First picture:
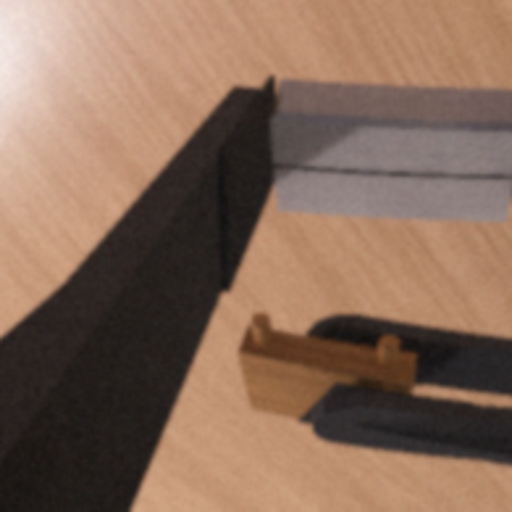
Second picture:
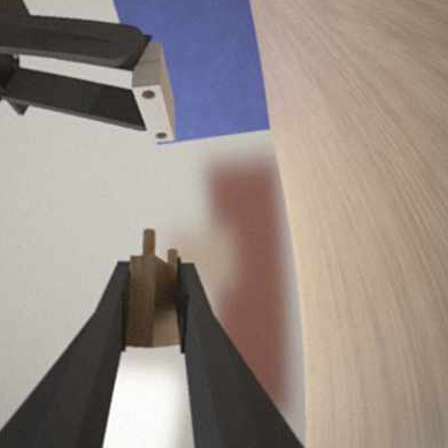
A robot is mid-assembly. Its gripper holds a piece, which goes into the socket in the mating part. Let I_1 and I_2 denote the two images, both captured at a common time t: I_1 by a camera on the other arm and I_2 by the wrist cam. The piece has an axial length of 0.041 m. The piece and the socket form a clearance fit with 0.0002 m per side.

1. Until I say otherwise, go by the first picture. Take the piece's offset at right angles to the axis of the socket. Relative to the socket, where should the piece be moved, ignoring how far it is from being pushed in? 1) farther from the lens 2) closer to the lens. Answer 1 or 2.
2
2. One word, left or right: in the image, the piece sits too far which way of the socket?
left
